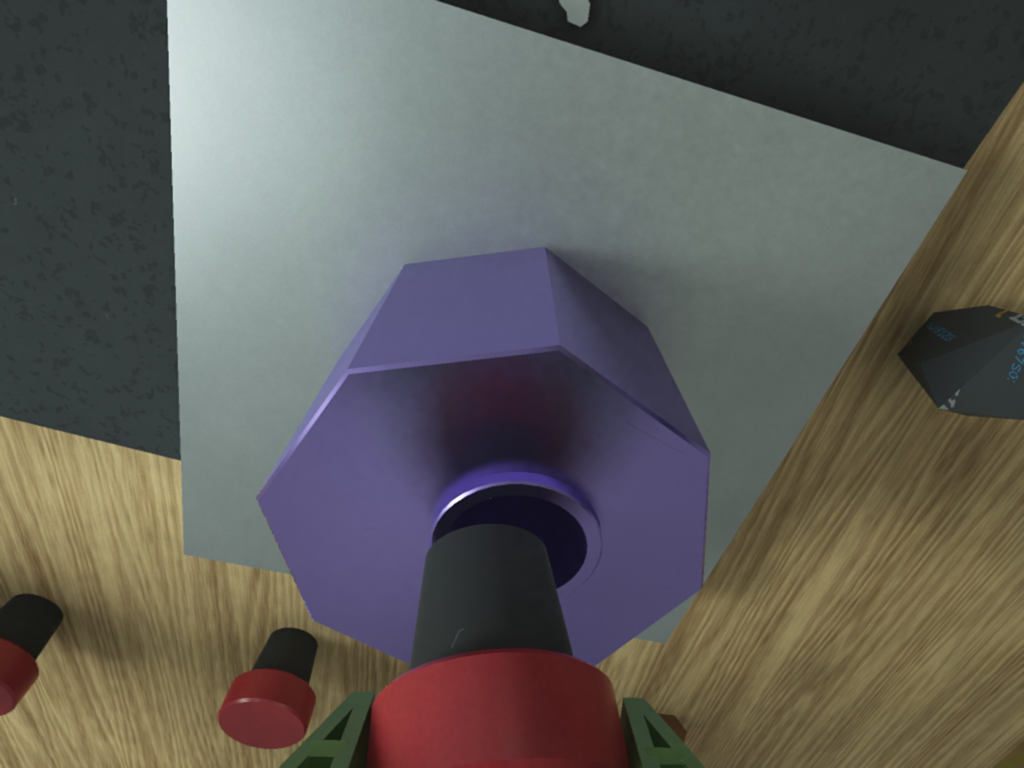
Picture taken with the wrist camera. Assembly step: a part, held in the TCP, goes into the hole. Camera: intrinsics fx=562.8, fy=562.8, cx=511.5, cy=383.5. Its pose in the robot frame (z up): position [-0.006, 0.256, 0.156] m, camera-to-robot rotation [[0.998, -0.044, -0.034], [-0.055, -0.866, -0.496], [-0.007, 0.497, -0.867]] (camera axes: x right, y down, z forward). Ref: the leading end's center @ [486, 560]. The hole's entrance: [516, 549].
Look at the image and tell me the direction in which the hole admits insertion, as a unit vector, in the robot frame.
[0.00, 0.00, -1.00]

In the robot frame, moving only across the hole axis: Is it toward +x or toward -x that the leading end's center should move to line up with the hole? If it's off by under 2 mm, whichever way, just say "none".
+x

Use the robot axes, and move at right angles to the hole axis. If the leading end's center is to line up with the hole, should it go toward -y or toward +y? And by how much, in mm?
0 mm

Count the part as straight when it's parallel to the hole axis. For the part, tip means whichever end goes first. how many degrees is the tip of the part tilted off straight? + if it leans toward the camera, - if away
+10°

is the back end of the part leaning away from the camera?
yes

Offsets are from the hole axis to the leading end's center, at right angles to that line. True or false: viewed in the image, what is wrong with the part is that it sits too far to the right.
False

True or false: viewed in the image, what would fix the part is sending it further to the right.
True

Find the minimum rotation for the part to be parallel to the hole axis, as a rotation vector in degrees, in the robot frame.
[-11, -5, 0]

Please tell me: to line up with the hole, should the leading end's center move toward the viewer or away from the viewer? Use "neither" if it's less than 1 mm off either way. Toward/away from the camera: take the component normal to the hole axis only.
neither

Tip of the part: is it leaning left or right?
Left.

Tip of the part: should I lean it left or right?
Right.

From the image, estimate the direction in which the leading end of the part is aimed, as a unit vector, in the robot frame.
[-0.08, 0.19, -0.98]
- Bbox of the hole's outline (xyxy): [445, 495, 587, 597]
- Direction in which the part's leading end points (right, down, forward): [-0.08, -0.65, 0.76]
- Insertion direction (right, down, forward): [0.01, -0.50, 0.87]
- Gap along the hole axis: 3 mm
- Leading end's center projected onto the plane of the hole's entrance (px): [487, 550]
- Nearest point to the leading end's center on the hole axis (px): [516, 559]
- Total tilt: 12 deg
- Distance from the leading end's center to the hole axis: 6 mm
